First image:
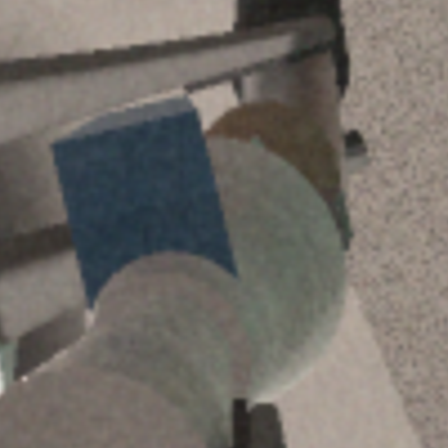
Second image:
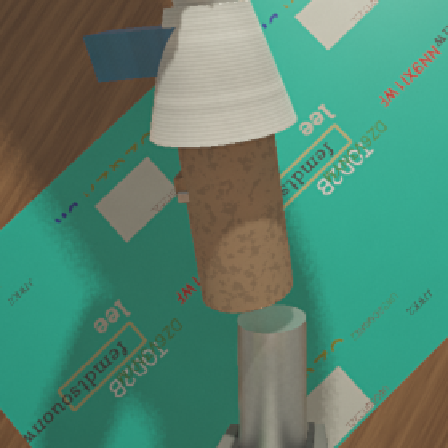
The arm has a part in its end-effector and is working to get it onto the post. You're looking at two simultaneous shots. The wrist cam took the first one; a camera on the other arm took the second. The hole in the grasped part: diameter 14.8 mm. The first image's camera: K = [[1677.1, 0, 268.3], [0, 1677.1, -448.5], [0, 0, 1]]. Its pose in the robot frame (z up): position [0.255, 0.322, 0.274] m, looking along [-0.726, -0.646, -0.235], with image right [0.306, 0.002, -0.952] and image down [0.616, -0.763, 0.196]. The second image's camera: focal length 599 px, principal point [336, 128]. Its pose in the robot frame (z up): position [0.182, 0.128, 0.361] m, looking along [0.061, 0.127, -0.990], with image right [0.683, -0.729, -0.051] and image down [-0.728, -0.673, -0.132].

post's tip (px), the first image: [293, 184]
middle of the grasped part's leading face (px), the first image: [267, 174]
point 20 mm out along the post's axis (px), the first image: [295, 249]
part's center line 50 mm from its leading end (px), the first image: [180, 337]
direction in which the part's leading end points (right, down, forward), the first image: [0.16, 0.07, 0.99]
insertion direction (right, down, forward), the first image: [0.00, 0.01, 1.00]
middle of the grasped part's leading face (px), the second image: [248, 289]
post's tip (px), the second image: [271, 318]
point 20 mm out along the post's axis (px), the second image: [270, 220]
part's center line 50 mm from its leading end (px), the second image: [211, 32]
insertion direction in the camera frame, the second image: [0.00, 0.99, 0.11]
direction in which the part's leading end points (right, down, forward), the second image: [0.10, 0.97, 0.24]
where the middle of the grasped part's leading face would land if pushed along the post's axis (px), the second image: [248, 322]
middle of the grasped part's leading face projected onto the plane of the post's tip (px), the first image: [267, 154]
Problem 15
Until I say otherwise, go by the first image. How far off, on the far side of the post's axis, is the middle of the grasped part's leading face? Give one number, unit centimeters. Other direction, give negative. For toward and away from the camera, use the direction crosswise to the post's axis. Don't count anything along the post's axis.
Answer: -0.36
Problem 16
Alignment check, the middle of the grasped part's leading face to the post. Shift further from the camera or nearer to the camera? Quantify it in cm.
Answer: further, 0.36 cm
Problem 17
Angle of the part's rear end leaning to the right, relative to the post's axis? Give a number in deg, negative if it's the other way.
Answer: -9
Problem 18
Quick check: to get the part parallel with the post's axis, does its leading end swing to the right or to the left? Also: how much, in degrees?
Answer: left, 9°
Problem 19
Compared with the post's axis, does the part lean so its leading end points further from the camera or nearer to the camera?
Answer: further
